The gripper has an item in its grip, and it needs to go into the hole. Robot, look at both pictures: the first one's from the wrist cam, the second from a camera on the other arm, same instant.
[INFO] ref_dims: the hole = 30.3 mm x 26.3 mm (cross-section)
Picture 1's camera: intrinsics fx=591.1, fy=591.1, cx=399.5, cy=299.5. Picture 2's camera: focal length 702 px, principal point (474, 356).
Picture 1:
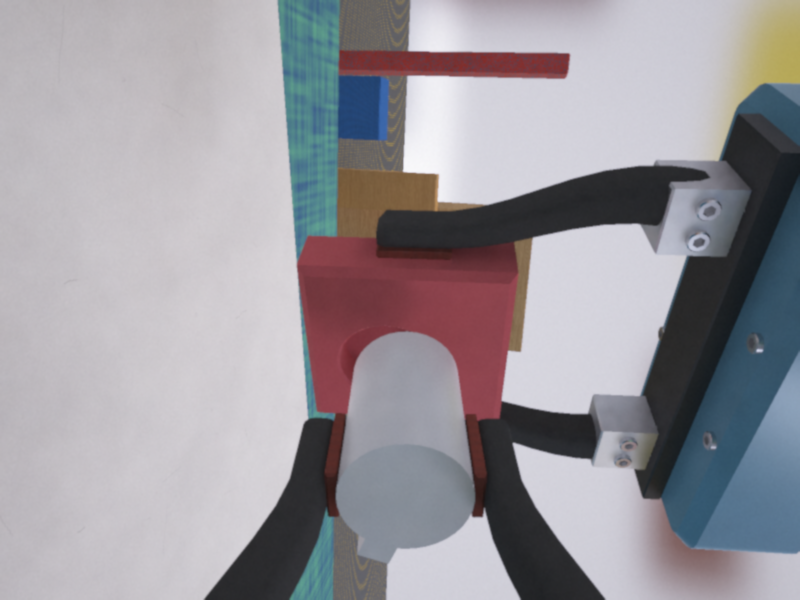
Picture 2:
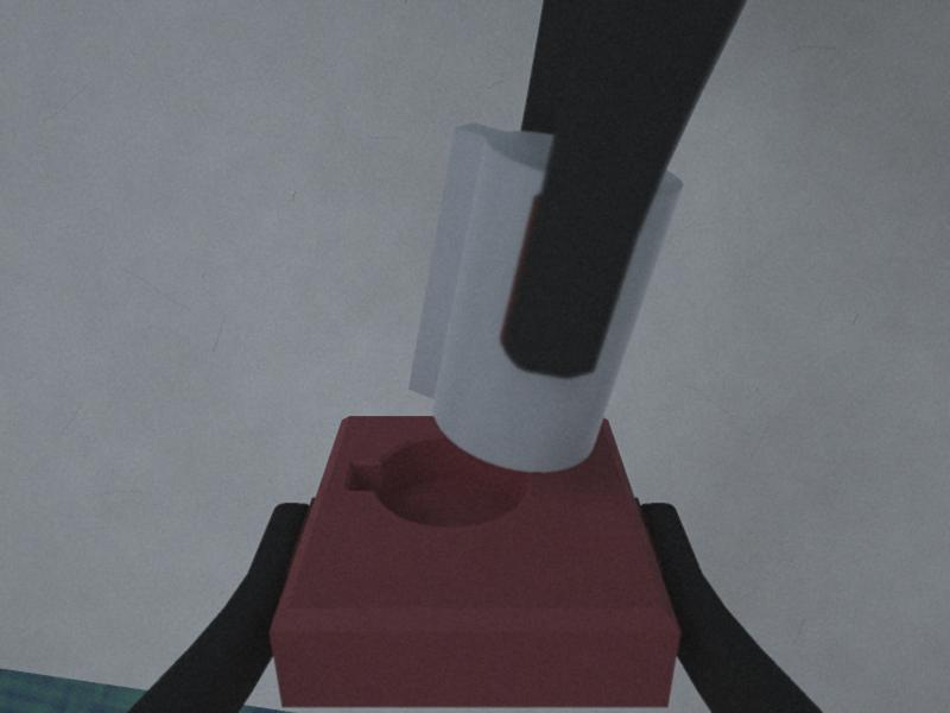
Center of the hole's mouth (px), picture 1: (387, 364)
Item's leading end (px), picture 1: (405, 377)
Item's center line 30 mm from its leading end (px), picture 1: (405, 461)
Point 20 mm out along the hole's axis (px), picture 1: (379, 420)
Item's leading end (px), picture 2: (514, 418)
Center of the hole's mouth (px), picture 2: (452, 474)
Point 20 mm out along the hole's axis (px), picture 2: (450, 368)
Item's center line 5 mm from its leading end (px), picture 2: (521, 391)
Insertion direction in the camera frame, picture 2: [0.00, 0.91, 0.42]
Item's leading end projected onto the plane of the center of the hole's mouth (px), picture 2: (512, 496)
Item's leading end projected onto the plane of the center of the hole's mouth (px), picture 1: (409, 338)
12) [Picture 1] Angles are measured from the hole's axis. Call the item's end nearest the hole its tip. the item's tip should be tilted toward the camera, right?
yes
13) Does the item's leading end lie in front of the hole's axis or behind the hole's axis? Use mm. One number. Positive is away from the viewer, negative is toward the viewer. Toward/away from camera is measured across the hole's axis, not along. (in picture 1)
-10
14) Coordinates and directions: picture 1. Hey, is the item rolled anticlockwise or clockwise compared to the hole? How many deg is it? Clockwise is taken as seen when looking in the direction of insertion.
Clockwise, 22.0°
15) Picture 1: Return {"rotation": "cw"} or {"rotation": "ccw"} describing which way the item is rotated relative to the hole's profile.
{"rotation": "cw"}
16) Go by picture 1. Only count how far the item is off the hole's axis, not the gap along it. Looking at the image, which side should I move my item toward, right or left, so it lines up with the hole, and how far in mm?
Left, 5 mm
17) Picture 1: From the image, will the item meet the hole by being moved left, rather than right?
Yes
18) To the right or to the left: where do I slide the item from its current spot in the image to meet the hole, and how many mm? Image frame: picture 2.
To the left, 10 mm
